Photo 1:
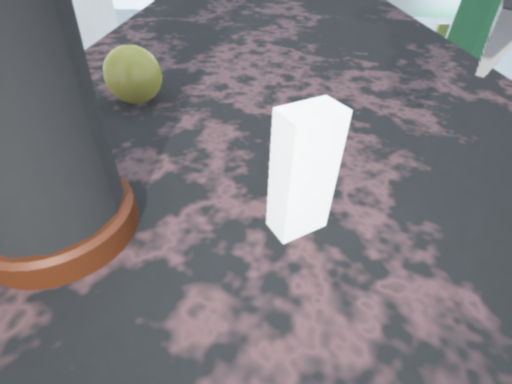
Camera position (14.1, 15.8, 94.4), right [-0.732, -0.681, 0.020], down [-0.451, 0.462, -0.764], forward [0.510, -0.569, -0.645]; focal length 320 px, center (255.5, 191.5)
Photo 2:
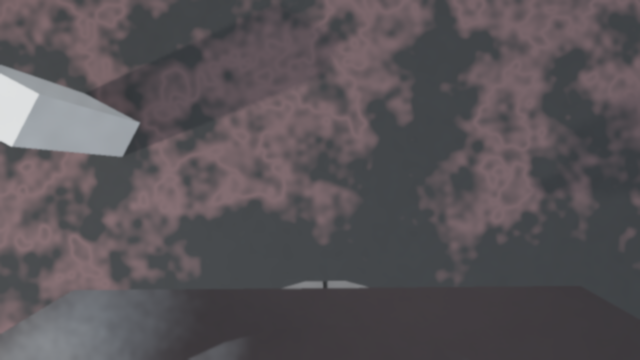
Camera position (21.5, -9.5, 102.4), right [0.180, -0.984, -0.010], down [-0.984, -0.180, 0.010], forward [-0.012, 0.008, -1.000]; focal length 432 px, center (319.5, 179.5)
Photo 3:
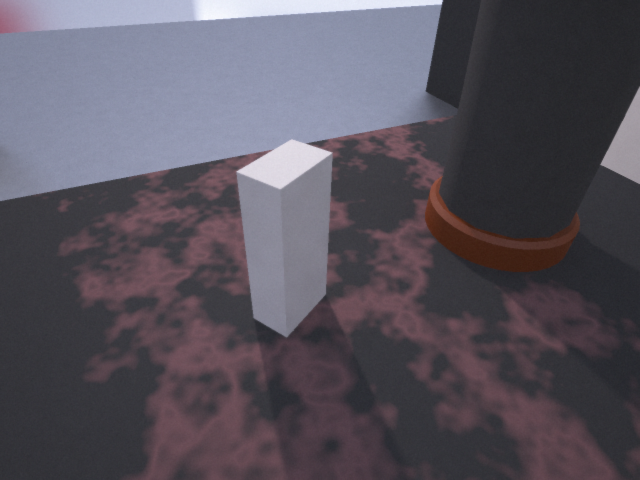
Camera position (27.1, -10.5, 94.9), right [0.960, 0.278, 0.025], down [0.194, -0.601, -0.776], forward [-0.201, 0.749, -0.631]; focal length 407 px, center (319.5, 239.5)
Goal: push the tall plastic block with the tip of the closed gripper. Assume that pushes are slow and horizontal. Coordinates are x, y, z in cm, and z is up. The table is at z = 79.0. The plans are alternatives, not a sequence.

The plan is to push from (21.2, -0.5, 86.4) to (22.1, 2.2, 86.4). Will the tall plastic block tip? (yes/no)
yes

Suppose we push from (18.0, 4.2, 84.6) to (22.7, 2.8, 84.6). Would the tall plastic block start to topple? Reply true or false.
true
